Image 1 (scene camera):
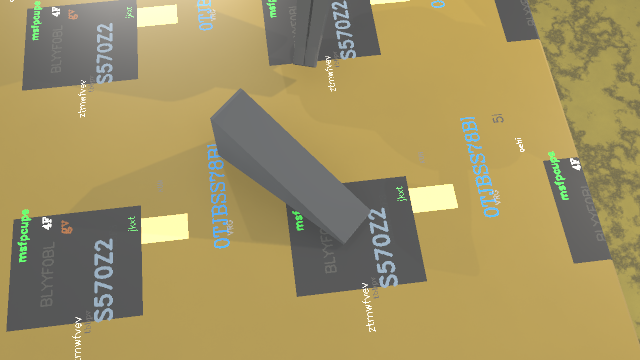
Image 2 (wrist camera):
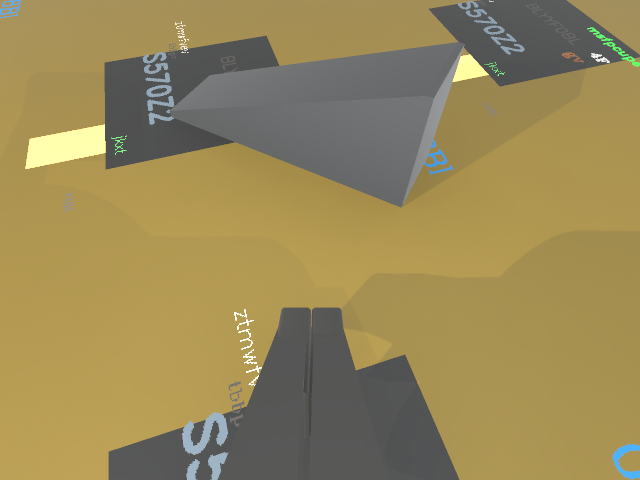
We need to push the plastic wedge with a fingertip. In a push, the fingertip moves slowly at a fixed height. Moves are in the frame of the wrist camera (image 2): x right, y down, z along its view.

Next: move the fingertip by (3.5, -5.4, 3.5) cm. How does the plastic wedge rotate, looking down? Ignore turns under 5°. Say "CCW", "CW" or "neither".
CCW

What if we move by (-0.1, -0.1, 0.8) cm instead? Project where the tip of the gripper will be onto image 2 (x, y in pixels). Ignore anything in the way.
(309, 315)

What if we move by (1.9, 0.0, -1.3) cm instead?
(399, 339)
